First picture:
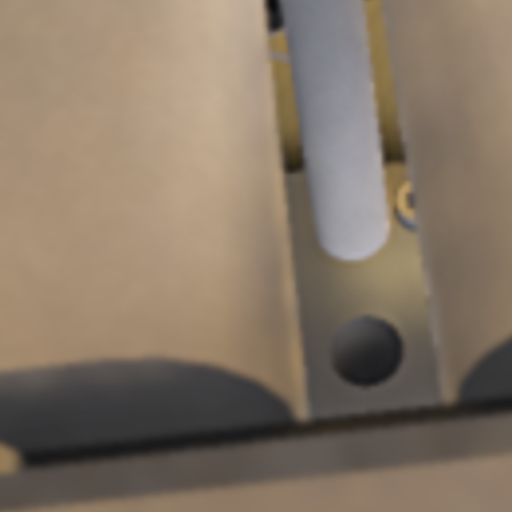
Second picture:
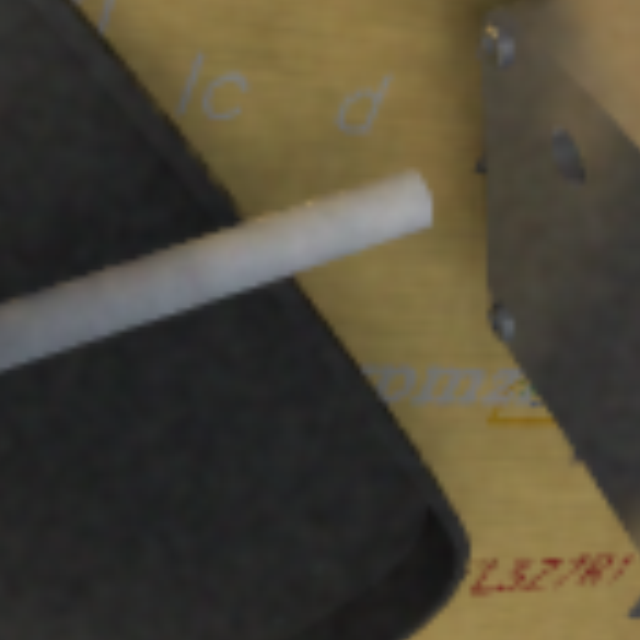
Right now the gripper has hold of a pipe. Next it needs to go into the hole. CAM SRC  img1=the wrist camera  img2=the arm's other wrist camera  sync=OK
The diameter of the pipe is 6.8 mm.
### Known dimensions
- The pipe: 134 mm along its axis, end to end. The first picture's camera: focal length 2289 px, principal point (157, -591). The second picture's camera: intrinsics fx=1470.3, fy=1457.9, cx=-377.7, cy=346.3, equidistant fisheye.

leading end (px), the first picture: (352, 225)
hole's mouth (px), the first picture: (366, 351)
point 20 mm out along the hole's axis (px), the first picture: (338, 238)
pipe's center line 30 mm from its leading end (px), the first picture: (325, 28)
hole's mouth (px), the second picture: (568, 158)
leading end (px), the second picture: (419, 197)
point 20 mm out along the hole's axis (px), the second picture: (418, 218)
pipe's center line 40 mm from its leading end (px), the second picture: (86, 309)
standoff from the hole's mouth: 18.9 mm
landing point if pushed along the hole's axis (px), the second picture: (559, 141)
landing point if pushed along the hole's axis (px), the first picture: (377, 331)

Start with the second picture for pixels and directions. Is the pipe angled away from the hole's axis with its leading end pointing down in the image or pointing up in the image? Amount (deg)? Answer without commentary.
down, 2°

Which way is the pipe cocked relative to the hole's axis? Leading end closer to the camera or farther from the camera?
farther
